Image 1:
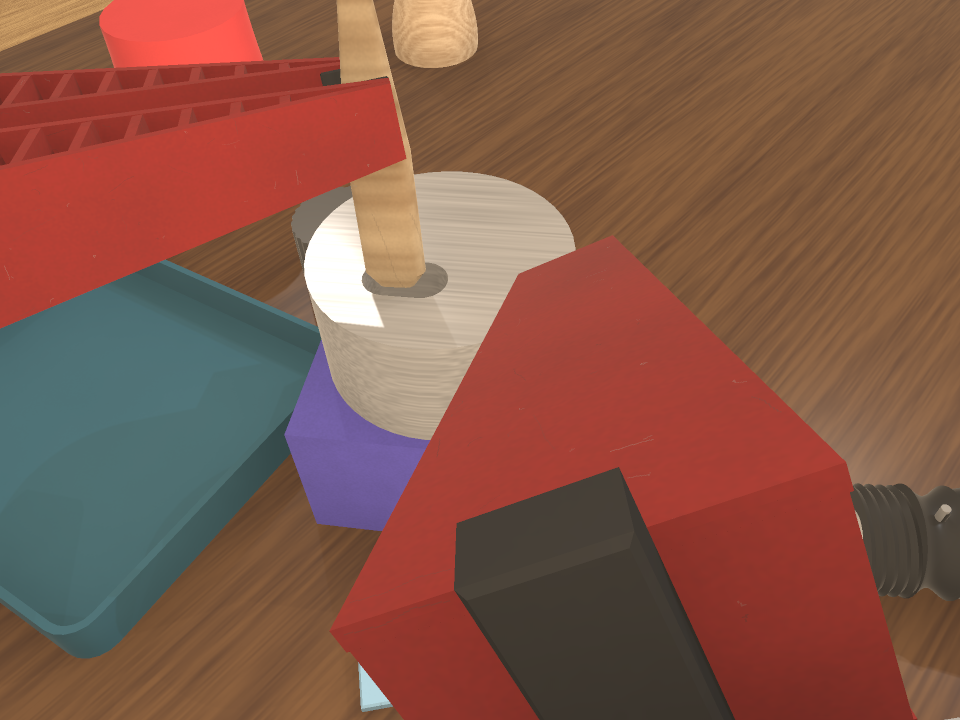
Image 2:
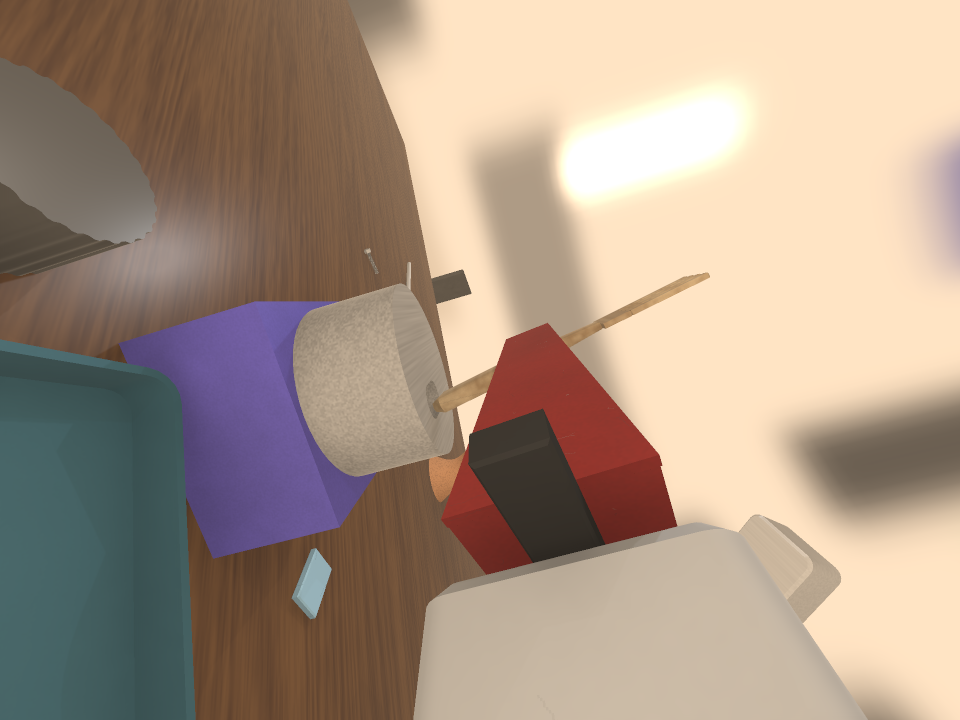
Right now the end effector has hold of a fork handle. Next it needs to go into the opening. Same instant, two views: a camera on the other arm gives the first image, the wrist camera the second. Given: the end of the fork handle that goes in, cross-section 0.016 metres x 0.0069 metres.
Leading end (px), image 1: (397, 283)
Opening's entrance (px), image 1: (404, 278)
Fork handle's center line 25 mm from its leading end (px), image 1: (384, 194)
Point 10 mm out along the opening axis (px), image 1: (400, 249)
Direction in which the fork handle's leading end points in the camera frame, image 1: [0.07, 0.81, 0.58]
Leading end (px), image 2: (436, 405)
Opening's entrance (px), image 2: (433, 398)
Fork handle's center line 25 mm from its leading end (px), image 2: (490, 379)
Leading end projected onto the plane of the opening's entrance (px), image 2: (435, 406)
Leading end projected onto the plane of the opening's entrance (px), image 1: (398, 285)
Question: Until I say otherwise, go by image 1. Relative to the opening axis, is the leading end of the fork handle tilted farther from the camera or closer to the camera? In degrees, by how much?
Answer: 13° closer
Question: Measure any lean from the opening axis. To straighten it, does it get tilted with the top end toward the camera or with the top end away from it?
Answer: Top toward
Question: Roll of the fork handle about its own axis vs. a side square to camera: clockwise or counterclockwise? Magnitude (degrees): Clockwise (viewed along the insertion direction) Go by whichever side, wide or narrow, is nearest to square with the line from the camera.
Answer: 21° clockwise
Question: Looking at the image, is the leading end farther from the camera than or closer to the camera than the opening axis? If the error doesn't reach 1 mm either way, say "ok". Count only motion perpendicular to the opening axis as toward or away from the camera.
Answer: Closer
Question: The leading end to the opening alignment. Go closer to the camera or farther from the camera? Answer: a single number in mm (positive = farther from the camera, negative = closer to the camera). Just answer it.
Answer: 2
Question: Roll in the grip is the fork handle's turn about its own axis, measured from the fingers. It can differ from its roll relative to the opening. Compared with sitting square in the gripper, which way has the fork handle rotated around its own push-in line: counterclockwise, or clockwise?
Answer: It has rotated clockwise, by 23 degrees.
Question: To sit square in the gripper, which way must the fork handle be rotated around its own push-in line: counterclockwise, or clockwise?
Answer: It must be rotated counterclockwise, by 23 degrees.
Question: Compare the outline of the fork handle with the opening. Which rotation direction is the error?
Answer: Clockwise
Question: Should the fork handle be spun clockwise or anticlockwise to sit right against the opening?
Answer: anticlockwise
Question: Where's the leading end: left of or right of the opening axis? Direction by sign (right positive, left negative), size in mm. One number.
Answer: -2
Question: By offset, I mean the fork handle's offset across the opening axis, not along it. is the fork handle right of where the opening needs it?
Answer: no
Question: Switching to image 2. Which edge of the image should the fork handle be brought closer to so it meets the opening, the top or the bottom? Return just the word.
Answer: top
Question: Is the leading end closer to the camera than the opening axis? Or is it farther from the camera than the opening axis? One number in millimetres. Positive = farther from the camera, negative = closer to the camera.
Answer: -1
